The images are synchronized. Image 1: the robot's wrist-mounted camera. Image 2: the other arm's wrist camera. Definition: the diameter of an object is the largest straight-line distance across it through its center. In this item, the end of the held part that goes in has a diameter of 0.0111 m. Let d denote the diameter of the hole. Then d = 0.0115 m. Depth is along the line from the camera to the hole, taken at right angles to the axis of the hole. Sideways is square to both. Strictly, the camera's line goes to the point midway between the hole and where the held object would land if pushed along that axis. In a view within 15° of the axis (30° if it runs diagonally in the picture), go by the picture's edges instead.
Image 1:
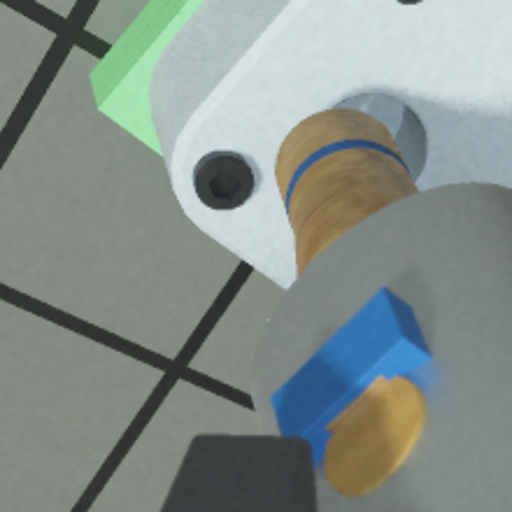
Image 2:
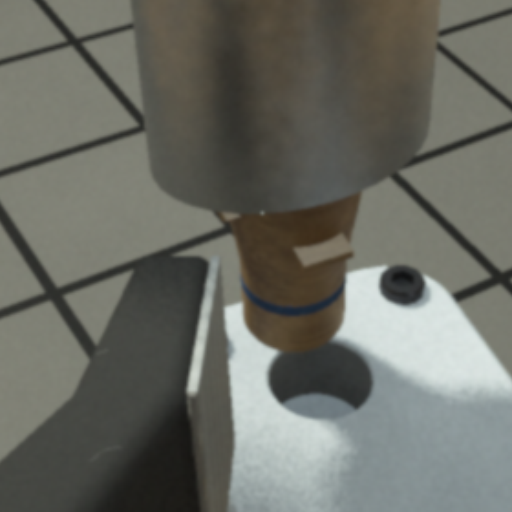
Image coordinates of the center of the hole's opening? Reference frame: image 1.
[369, 154]
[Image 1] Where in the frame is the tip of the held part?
[336, 163]
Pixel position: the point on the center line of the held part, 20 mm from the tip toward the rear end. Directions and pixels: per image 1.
[386, 289]
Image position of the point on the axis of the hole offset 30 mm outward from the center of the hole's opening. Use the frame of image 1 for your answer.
[459, 323]
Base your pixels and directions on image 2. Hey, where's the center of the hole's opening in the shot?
[320, 377]
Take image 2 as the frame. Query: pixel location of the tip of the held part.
[293, 315]
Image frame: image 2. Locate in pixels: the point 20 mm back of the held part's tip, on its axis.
[292, 177]
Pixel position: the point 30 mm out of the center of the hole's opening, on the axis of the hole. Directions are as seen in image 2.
[336, 163]
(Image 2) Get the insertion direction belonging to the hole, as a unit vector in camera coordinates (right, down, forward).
[-0.05, 0.75, 0.66]
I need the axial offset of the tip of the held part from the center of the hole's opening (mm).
5.8
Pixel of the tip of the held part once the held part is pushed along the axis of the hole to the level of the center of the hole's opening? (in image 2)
[292, 351]
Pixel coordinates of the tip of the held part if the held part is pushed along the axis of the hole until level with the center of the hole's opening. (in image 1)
[322, 135]
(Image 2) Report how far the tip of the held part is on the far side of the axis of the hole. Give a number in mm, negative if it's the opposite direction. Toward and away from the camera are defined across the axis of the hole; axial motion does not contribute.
3.6
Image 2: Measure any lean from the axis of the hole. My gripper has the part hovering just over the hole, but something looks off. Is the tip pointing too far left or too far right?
Too far right.
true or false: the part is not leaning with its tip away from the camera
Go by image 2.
false
